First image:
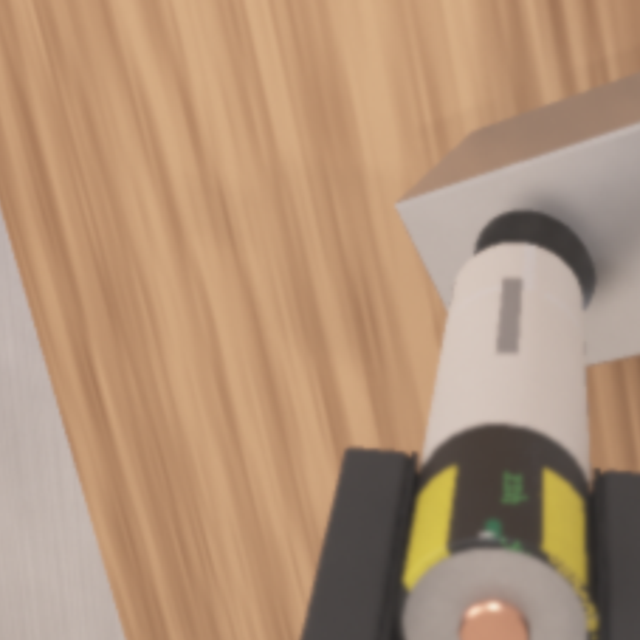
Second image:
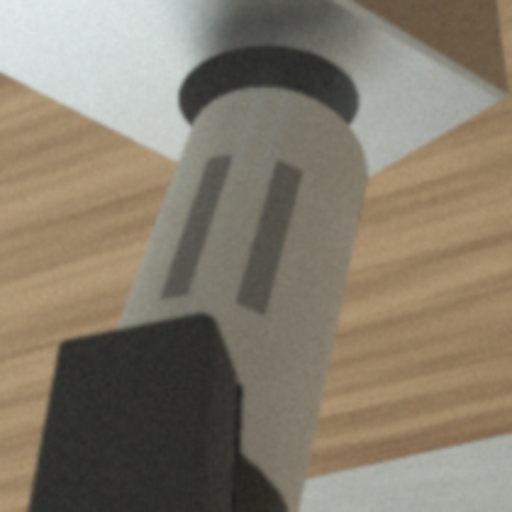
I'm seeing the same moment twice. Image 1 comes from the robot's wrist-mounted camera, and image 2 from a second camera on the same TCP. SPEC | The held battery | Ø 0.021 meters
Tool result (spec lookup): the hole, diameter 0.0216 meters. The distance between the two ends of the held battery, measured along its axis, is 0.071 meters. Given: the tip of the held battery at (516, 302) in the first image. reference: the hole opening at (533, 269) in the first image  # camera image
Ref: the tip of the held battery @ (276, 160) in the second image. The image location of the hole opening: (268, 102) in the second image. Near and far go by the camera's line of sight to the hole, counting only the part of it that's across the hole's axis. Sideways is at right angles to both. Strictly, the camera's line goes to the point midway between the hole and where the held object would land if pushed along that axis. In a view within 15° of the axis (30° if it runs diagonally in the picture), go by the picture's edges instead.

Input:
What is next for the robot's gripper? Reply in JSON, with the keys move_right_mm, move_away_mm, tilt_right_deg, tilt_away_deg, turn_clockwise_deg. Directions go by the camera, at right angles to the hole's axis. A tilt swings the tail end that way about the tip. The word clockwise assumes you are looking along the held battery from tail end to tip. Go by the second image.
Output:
{"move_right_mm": -1.0, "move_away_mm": 0.8, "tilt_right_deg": 10, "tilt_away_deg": 17, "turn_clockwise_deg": 0}
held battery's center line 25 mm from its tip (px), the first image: (510, 387)
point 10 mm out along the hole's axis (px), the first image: (511, 298)
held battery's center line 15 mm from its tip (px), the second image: (251, 248)
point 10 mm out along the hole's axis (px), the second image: (267, 173)
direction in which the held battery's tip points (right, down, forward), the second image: [0.25, -0.46, 0.85]
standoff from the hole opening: 9 mm
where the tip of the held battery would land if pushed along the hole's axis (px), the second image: (276, 98)
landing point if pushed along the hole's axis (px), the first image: (535, 276)
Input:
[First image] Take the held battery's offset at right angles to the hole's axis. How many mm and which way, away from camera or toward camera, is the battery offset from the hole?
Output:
1 mm away from the camera.
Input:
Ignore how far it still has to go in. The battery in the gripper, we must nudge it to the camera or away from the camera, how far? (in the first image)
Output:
To the camera, 1 mm.
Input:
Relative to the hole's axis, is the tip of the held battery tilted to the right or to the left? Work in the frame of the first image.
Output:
left
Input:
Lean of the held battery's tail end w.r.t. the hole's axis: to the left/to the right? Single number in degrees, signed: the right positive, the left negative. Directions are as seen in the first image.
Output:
14.5
